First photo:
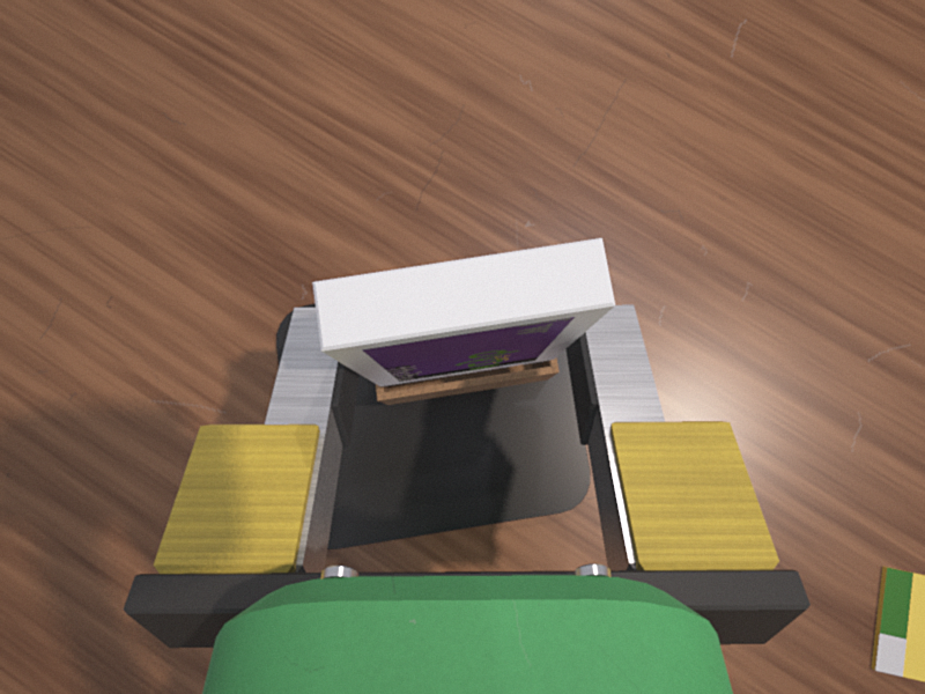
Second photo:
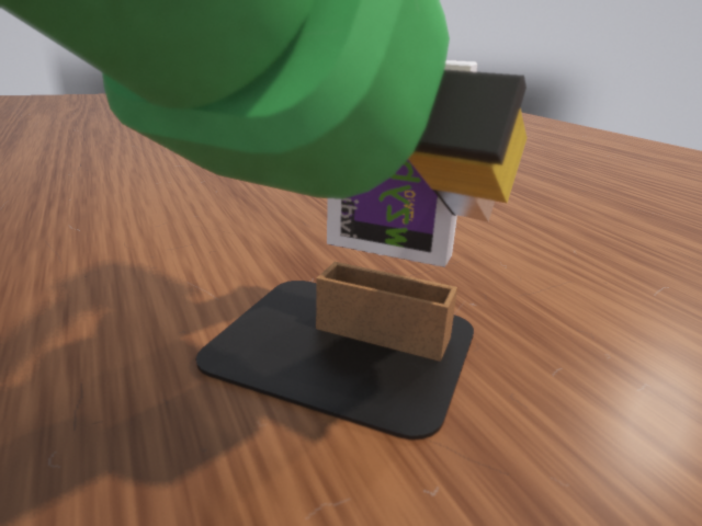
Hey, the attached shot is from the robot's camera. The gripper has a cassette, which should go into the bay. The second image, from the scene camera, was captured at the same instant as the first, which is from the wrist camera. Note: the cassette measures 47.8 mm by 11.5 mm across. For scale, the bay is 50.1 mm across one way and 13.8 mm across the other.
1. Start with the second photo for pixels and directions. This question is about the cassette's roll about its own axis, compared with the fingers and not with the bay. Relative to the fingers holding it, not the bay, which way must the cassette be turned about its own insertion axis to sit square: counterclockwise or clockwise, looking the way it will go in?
Clockwise
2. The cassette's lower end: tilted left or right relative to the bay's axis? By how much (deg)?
0°
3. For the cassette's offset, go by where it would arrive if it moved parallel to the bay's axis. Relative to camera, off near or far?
Near
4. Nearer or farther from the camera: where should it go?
farther
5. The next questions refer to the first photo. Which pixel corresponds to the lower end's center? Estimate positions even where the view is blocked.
(464, 352)
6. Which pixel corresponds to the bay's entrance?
(464, 356)
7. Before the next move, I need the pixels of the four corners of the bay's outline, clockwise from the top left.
(377, 346), (542, 321), (550, 366), (384, 392)
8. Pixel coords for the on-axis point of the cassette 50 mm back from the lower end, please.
(463, 317)
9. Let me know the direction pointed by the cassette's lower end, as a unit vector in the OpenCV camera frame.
[0.00, 0.15, 0.99]
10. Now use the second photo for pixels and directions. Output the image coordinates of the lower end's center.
(388, 250)
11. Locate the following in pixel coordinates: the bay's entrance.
(386, 282)
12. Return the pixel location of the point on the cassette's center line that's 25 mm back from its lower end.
(392, 189)
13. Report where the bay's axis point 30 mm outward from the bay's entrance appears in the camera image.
(391, 212)
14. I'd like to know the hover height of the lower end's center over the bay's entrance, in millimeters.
14.5 mm
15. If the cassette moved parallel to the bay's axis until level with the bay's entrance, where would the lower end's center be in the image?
(385, 283)
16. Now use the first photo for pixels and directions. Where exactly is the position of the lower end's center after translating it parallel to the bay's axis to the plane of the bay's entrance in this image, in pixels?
(464, 359)
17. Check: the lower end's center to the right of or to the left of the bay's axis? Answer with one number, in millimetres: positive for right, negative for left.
+0.1
